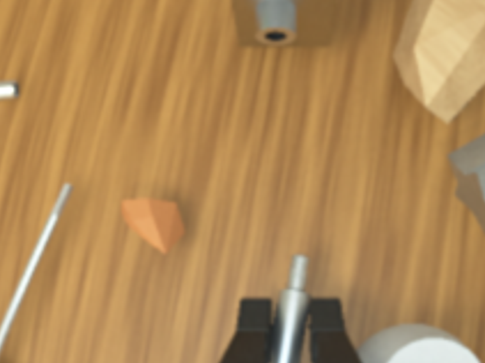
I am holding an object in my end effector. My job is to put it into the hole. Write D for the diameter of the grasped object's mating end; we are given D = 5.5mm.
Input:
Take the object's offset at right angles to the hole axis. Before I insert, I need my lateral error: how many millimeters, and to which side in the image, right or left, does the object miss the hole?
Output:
7.1 mm, right
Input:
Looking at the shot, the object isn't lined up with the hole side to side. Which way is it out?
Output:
Right
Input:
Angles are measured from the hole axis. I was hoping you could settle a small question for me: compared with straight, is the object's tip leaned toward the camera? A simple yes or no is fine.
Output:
No
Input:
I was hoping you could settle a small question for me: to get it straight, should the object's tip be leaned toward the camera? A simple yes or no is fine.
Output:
Yes
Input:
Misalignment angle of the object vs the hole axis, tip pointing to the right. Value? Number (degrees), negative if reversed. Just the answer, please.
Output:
+9.2
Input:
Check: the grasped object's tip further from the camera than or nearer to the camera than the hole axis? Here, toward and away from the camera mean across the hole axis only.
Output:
further
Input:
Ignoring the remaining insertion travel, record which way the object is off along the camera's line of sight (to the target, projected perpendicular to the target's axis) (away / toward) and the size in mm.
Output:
Away, 18.4 mm
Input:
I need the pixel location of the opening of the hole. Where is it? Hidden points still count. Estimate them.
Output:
(275, 36)
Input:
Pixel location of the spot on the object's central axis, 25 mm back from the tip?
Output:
(286, 342)
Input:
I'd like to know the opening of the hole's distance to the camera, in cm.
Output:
19.9 cm
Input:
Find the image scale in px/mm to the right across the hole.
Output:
3.6
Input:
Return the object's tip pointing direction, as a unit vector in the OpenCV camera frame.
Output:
[0.16, -0.96, 0.23]
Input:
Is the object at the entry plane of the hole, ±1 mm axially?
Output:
no
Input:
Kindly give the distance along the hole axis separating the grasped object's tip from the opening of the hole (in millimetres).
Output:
58.6 mm
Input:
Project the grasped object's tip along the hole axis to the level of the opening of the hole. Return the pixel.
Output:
(300, 63)
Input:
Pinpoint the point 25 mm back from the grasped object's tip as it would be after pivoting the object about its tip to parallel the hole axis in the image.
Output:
(301, 344)
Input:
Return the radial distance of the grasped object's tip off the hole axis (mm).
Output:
19.7 mm
